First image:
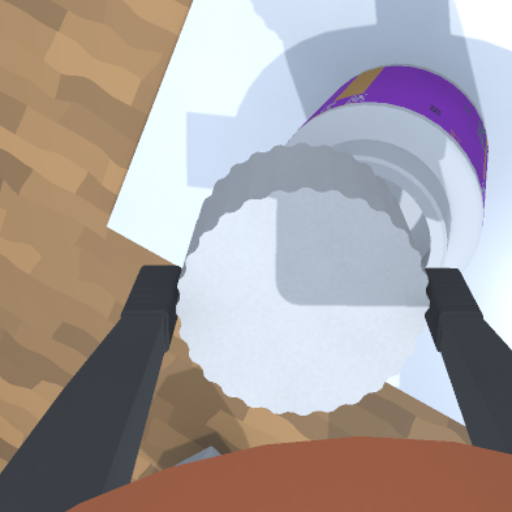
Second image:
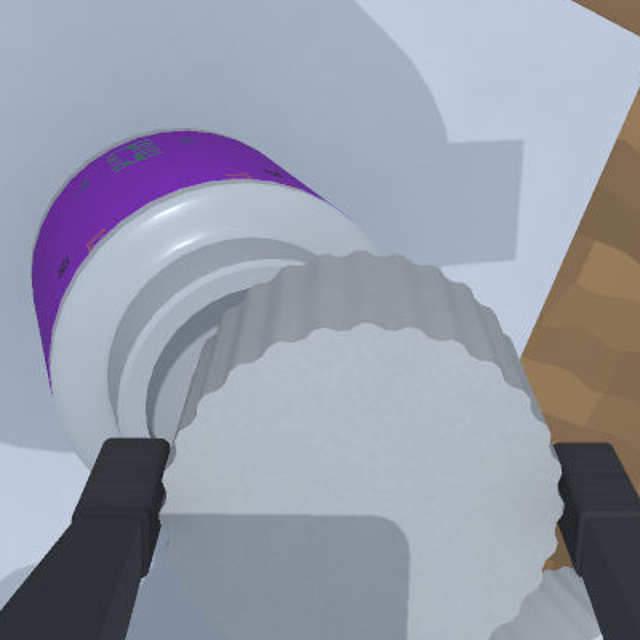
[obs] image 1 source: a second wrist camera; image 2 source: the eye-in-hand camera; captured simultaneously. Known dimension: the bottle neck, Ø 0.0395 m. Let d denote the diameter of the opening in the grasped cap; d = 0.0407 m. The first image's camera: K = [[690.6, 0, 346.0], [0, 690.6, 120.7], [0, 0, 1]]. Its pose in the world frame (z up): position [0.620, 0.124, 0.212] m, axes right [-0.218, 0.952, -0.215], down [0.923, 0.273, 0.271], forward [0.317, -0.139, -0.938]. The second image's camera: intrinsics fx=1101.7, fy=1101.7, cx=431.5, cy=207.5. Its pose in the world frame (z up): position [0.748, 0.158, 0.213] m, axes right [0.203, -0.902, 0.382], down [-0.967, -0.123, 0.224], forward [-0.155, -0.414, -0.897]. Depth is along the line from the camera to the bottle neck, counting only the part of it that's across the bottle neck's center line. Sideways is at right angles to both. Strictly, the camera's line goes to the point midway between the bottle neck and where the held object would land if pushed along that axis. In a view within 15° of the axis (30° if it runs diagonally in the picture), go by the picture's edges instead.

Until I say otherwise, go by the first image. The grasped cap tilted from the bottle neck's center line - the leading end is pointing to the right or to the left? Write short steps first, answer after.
Leading end at x=301, y=243
20 mm back along its center line: x=303, y=288
If it were straight, that would be at x=272, y=288
The difference has a component of 27.2 px to the right
At about 5.22 px/mm, that's 27.2 / 5.22 = 5.2 mm
Its tail end leans asin(5.2 / 20) = 15° that way, so its leading end points to the left
So: Left

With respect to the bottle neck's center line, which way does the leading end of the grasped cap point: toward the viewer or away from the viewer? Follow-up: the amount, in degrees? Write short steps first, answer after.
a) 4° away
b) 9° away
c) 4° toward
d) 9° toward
Leading end at x=301, y=243
20 mm back along its center line: x=303, y=288
If it were straight, that would be at x=272, y=288
The difference has a component of 13.2 px toward the viewer
At about 4.45 px/mm, that's 13.2 / 4.45 = 3.0 mm
Its tail end leans asin(3.0 / 20) = 9° that way, so its leading end points away from the viewer
So: b

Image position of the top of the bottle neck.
x=359, y=239

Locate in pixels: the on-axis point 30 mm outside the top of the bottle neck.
x=327, y=309

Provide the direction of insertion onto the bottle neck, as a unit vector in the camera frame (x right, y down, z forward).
[0.21, -0.27, 0.94]

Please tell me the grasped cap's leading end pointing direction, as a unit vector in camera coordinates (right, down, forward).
[-0.09, -0.26, 0.96]

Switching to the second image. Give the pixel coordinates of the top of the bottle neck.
x=264, y=396

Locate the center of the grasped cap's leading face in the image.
x=359, y=410

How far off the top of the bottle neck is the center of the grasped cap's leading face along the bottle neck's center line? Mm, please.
7.1 mm

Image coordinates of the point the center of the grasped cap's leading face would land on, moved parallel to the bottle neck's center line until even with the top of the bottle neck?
x=343, y=391

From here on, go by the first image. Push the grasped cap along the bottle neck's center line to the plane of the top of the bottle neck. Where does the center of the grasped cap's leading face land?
x=309, y=229
